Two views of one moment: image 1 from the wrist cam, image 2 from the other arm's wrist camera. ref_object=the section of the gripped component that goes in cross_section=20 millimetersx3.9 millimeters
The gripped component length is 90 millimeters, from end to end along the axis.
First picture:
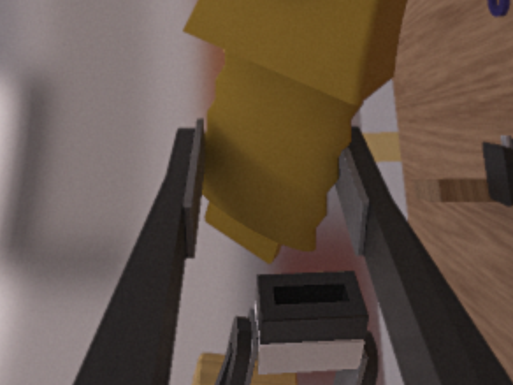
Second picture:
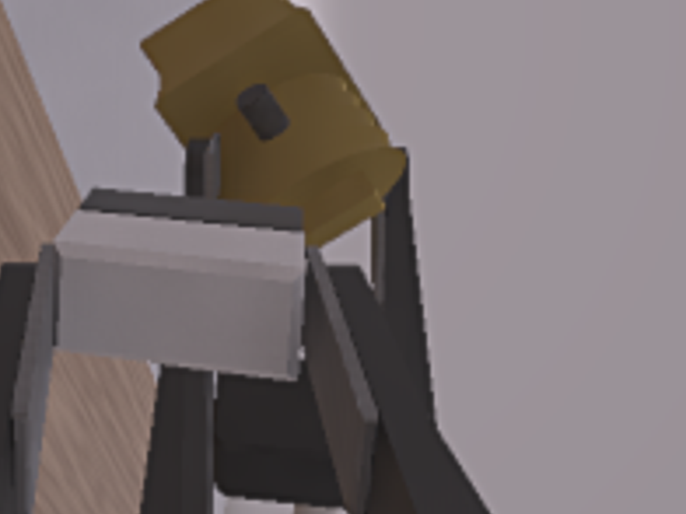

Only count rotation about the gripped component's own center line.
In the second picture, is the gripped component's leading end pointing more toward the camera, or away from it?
Toward
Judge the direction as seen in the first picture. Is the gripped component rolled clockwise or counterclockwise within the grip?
Clockwise
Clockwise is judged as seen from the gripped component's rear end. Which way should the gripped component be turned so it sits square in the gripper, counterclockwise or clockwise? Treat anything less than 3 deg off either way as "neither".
Counterclockwise
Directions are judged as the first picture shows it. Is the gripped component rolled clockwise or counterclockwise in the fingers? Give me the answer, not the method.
Clockwise
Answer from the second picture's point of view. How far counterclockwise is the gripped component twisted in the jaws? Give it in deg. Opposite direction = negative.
+31
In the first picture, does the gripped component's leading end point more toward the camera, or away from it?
Away
